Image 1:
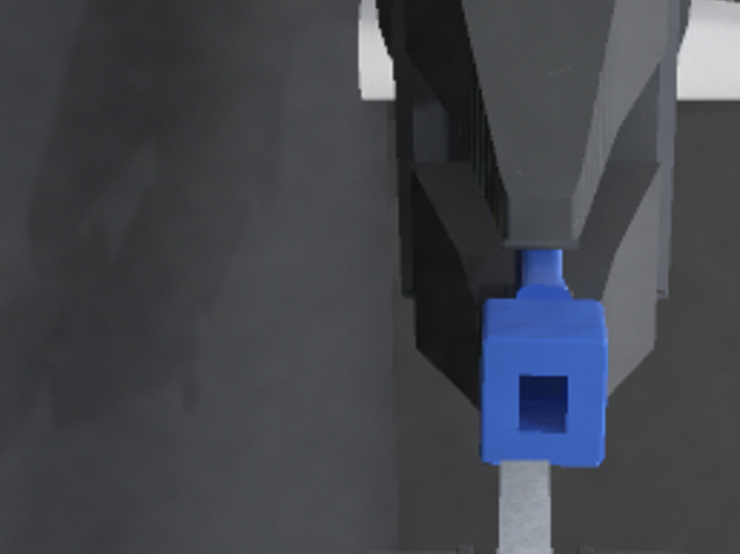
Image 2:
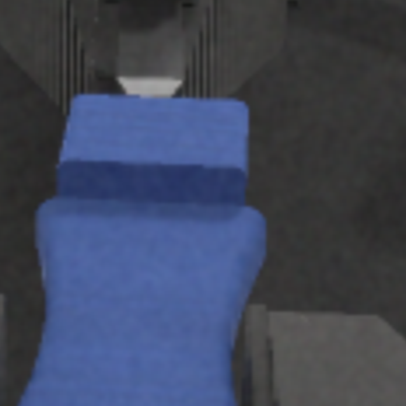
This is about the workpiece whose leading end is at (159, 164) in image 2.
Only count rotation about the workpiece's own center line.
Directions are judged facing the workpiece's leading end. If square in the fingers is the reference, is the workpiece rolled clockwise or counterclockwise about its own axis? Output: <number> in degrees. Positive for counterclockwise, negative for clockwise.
-1

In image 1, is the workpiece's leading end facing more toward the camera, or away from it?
Toward
